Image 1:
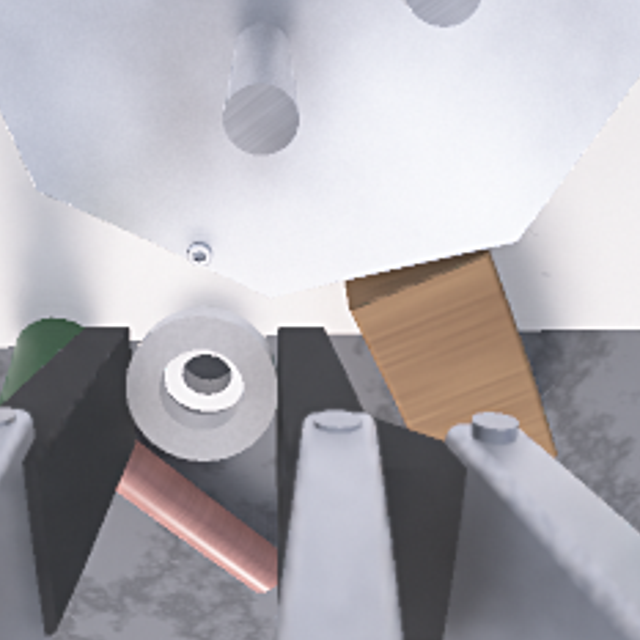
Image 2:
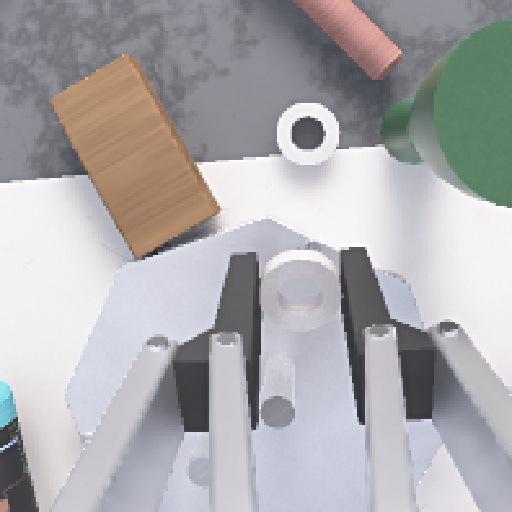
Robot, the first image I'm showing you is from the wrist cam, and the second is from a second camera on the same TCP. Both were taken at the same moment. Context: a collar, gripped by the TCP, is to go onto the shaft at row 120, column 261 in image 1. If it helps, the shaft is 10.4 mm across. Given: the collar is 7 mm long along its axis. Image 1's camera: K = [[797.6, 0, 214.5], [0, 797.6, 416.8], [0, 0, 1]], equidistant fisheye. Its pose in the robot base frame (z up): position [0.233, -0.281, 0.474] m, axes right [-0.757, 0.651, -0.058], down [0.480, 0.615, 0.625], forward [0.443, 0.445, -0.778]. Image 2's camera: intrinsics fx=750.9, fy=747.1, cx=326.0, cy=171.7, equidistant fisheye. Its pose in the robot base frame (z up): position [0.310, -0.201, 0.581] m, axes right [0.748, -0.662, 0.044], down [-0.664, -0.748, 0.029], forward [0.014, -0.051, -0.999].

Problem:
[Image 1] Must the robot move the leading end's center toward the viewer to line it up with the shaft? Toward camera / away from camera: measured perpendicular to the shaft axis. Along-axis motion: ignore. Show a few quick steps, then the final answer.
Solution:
Image 1: leading end at (204,377), shaft at (261,120)
Image 2: leading end at (300,284), shaft at (277,412)
Let g be the gap along the axis, d the offset away from image 1's camera, and s the offset to the right in image 1
s ≈ -4.7 mm
In image 1 it looks 39.7 mm out along the axis: 0.3 g + 0.95 d + 0.07 s = 39.7
In image 2 it looks -36.4 mm out along the axis: 0.34 g - 0.94 d + 0.01 s = -36.4
Solving: g = 5.1 mm, d = 40.5 mm
Answer: Yes

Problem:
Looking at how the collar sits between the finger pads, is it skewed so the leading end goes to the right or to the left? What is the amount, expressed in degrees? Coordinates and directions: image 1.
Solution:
0 degrees

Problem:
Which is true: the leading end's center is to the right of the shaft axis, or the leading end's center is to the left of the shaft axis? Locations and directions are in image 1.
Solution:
Left

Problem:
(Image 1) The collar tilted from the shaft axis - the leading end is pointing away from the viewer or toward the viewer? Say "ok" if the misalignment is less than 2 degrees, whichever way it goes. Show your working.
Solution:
Leading end at (204,377)
10 mm back along its center line: (199,398)
If it were straight, that would be at (200,417)
The difference has a component of 16.9 px toward the viewer
At about 5.4 px/mm, that's 16.9 / 5.4 = 3.1 mm
Its rear end leans asin(3.1 / 10) = 18° that way, so its leading end points away from the viewer
Answer: Away
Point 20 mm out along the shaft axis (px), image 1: (259,171)
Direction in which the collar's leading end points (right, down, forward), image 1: [0.07, -0.35, 0.94]
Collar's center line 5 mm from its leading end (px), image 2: (300,293)
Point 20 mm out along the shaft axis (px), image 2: (276,437)
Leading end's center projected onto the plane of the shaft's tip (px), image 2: (300,281)
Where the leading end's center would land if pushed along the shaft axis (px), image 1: (206,359)

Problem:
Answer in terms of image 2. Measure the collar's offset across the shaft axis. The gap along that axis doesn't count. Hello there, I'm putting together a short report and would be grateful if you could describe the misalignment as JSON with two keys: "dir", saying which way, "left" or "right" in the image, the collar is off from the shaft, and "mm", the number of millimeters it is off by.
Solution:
{"dir": "right", "mm": 5.8}

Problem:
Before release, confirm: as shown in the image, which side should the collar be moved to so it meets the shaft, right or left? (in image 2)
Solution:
Left
